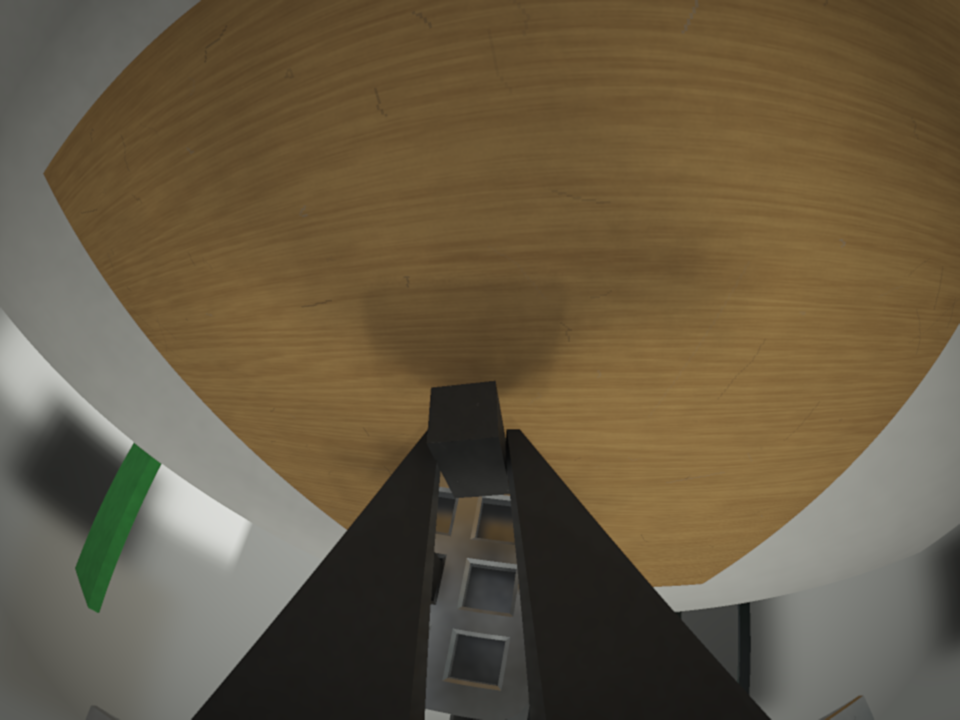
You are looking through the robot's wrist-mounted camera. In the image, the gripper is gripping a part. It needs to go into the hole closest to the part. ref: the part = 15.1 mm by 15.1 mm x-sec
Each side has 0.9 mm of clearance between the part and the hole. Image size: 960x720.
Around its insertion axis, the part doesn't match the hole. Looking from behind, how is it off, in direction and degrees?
Counter-clockwise by 10.6°
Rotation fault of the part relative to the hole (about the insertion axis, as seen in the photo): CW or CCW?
CCW
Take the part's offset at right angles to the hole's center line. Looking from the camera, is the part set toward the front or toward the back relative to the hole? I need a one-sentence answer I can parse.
It is set toward the front.
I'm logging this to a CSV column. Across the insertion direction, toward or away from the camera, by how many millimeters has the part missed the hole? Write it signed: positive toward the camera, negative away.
0.8
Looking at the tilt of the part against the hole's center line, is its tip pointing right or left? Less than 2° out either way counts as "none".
right
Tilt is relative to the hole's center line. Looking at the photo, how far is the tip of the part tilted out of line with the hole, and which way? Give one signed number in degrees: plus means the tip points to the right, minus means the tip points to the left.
4.7°
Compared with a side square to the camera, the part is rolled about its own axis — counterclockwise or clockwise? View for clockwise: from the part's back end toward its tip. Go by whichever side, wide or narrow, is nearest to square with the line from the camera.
clockwise
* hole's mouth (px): [500, 518]
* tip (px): [481, 471]
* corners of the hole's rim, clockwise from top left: [482, 495], [525, 500], [520, 542], [474, 536]
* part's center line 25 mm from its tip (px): [466, 422]
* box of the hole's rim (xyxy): [474, 495, 525, 542]
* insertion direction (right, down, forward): [0.06, 0.67, 0.74]
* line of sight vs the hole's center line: 19.3°
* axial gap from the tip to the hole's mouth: 43.3 mm
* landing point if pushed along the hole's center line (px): [488, 521]
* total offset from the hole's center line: 4.7 mm
